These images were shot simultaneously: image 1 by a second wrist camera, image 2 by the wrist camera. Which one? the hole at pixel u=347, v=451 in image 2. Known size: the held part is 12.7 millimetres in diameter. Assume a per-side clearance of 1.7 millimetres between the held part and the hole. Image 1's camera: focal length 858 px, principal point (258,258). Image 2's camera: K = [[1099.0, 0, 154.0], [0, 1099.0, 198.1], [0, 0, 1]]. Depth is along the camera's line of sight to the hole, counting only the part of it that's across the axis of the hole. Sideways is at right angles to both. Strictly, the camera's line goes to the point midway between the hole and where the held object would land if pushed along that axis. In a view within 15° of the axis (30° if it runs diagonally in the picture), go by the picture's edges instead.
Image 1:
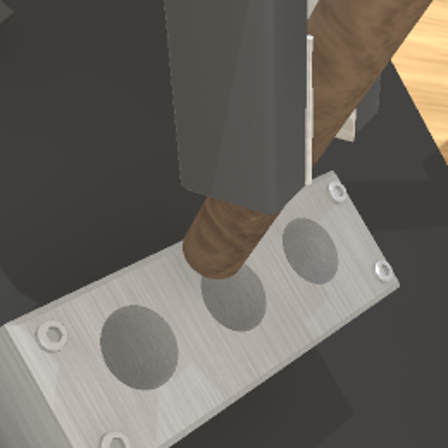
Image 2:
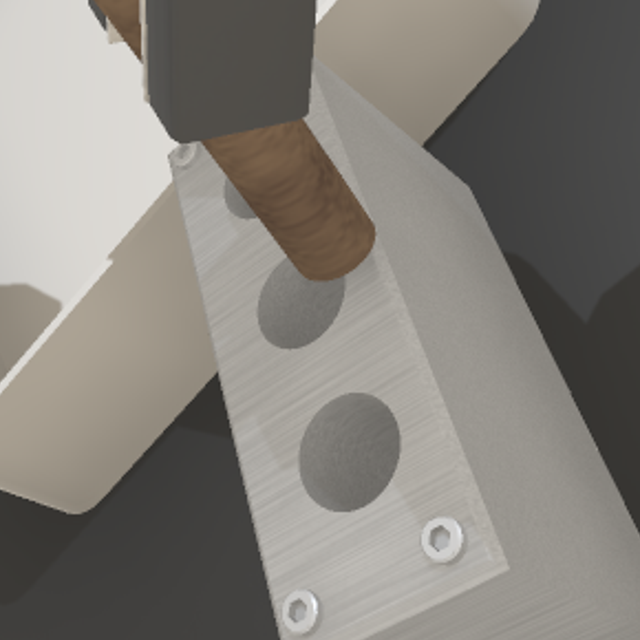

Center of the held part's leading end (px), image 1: (213,250)
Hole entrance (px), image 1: (311,250)
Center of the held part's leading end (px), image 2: (335,246)
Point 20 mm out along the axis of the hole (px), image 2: (252,403)
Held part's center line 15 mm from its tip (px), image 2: (285,177)
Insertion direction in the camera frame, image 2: [0.68, 0.42, 0.60]
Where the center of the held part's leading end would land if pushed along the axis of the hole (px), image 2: (347,254)
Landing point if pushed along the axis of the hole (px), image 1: (205,256)
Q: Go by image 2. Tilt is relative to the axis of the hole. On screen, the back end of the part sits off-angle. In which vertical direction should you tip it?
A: Down
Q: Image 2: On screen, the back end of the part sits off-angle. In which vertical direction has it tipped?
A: Up
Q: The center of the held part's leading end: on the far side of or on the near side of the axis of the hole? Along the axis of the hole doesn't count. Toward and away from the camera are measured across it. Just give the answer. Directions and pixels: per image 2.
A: Far side
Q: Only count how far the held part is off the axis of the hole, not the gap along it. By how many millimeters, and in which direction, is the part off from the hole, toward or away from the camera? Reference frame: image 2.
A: 17.8 mm away from the camera
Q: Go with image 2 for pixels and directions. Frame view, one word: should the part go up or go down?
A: down
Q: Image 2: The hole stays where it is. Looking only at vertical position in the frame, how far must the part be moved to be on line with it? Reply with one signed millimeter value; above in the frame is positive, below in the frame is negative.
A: -23.2 mm
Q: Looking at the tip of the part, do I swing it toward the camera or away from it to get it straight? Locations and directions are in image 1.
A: Toward
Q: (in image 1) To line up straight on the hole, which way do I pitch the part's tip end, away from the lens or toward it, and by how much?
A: Toward the lens, 10.0°
